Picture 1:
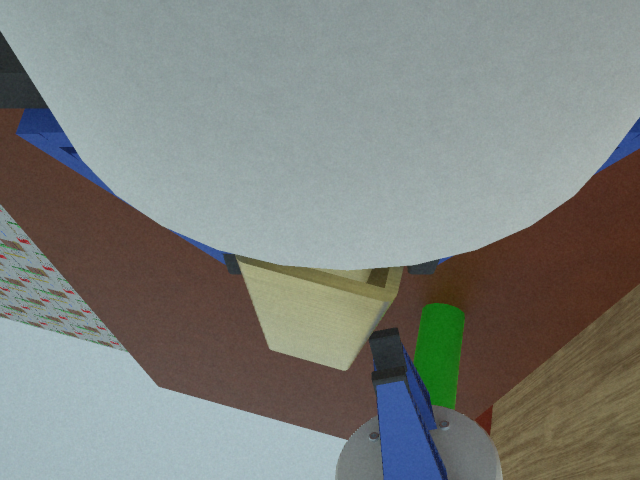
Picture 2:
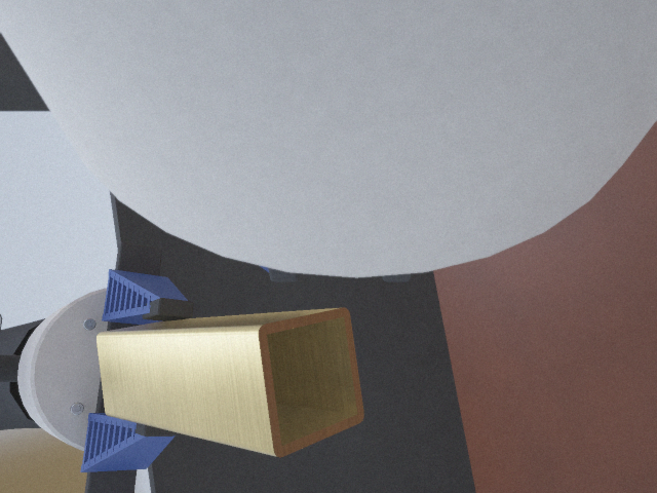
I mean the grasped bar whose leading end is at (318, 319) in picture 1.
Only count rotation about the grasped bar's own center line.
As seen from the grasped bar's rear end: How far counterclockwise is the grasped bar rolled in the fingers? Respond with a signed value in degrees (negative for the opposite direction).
-15
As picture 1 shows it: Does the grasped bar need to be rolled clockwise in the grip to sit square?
no
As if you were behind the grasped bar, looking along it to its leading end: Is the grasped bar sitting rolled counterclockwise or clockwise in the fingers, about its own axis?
clockwise
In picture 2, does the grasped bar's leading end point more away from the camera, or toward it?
toward
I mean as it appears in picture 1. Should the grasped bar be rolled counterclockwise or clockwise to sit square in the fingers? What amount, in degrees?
counterclockwise, 15 degrees
